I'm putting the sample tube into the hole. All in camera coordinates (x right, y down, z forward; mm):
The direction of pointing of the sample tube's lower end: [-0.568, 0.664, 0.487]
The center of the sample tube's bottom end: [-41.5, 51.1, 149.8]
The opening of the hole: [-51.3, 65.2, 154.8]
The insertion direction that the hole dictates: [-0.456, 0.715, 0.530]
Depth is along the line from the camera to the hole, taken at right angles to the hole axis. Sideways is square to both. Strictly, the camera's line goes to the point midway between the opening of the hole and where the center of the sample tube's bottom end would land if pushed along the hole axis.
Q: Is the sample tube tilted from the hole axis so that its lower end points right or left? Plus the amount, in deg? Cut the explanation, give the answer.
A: 7° left
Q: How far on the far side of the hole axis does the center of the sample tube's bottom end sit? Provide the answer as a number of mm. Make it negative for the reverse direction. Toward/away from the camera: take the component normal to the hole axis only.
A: +4.8
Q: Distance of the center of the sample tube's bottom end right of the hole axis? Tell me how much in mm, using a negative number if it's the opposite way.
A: +1.1
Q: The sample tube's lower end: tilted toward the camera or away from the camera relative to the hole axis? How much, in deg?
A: 2° toward
